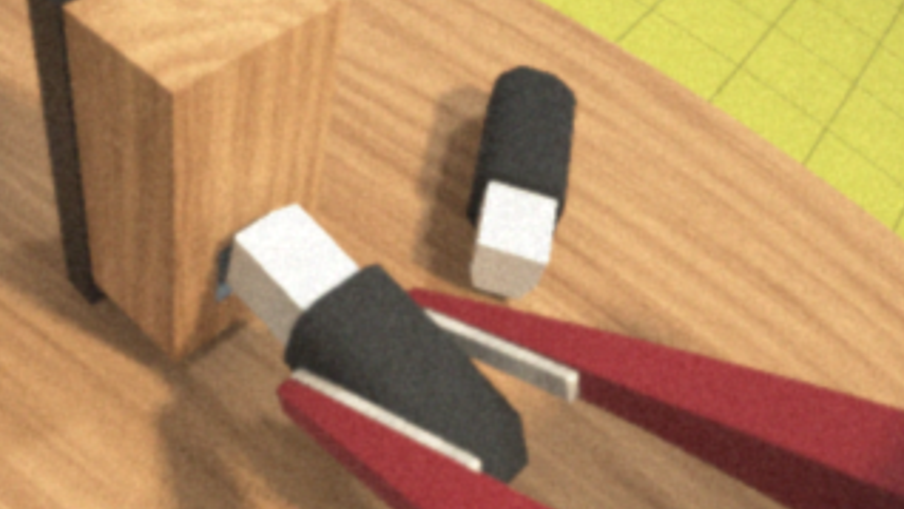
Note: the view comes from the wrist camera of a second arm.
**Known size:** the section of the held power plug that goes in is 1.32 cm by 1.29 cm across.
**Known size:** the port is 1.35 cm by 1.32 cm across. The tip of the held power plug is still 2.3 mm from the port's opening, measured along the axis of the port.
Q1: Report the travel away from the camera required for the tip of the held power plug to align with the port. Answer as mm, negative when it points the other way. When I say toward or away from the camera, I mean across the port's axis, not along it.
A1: +6.1
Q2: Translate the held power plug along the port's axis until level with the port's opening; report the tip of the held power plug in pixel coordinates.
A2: [250, 231]
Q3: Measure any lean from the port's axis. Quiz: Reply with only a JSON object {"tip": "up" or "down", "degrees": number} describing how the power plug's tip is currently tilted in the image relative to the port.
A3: {"tip": "up", "degrees": 3.9}
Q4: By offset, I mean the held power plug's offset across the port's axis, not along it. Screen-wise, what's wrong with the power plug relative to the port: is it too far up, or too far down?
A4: It's too far up on the screen.
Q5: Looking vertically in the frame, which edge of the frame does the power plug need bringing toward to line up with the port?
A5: The bottom edge
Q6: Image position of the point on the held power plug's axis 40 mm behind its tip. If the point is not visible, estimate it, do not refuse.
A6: [433, 424]
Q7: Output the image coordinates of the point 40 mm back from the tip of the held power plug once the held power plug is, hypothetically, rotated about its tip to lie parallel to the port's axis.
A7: [443, 409]
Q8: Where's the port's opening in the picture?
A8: [247, 258]
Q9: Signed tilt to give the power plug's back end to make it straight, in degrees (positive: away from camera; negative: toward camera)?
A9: -4.5°
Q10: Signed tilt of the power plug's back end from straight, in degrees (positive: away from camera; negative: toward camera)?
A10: +4.5°
